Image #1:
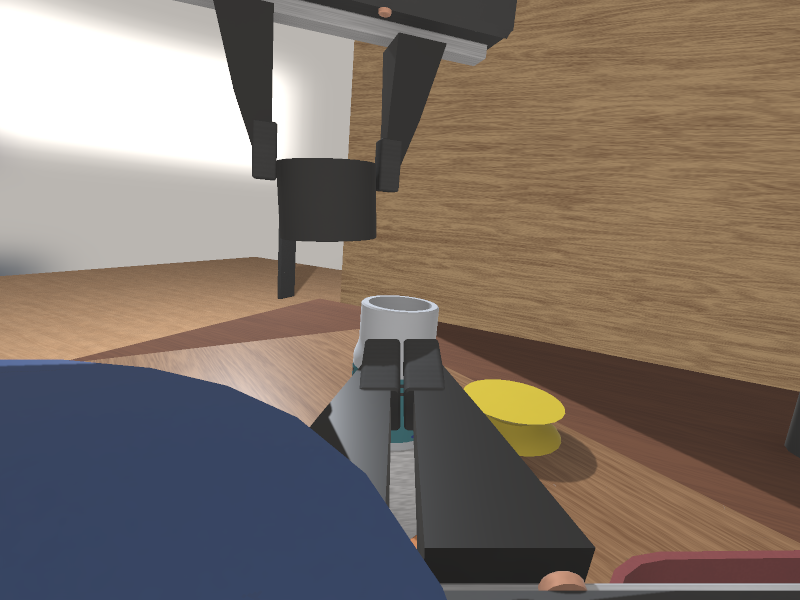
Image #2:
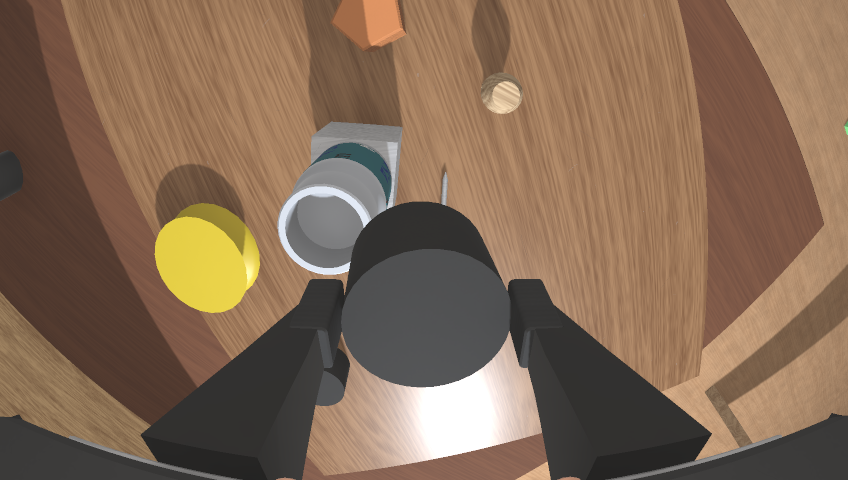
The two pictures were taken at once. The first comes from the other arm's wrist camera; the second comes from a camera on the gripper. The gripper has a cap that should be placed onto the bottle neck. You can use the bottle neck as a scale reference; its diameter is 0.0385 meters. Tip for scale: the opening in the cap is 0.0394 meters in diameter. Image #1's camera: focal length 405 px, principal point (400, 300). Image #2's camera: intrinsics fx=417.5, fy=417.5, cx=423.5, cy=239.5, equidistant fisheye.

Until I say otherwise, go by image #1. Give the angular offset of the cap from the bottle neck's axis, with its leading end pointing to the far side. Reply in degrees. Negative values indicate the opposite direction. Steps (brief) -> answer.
If it were straight, the cap would be seen about 86° from end-on
It's seen about 85° from end-on
Its rear end leans 86 - 85 = 1° to the near side, so its leading end points to the far side
Answer: 1
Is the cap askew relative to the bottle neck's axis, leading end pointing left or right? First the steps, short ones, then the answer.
Leading end at (329, 237)
30 mm back along its center line: (327, 167)
If it were straight, that would be at (332, 167)
The difference has a component of 5.1 px left
At about 2.35 px/mm, that's 5.1 / 2.35 = 2.2 mm
Its rear end leans asin(2.2 / 30) = 4° that way, so its leading end points right
Answer: Right
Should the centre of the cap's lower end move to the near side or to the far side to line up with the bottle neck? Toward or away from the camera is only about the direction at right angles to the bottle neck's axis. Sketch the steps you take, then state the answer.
Image #1: leading end at (329, 237), bottle neck at (400, 303)
Image #2: leading end at (419, 265), bottle neck at (324, 232)
Let g be the gap along the axis, d the offset away from image #1's camera, and s the offset to the right in image #1
s ≈ -35.5 mm
In image #1 it looks 26.5 mm out along the axis: 0.98 g + 0.21 d + 0.02 s = 26.5
In image #2 it looks -4.8 mm out along the axis: 0.46 g + 0.85 d + 0.27 s = -4.8
Solving: g = 30.0 mm, d = -10.6 mm
Answer: Far side
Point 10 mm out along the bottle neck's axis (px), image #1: (402, 283)
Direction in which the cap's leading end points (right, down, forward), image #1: [-0.01, 0.97, 0.23]
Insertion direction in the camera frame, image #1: [-0.08, 0.98, 0.21]
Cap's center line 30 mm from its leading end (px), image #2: (427, 322)
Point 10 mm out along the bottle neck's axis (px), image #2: (318, 243)
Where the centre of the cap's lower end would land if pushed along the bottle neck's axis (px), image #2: (420, 227)
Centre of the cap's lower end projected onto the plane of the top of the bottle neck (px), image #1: (326, 303)
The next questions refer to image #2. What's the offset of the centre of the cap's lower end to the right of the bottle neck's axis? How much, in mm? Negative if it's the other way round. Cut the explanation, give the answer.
34.6
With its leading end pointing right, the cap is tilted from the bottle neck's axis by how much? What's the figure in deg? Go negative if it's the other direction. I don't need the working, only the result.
-4
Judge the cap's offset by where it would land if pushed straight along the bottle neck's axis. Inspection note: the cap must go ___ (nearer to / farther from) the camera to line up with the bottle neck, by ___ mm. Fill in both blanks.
Farther from, 13.1 mm
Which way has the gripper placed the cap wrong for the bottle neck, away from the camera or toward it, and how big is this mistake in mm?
Toward the camera, 13.1 mm.
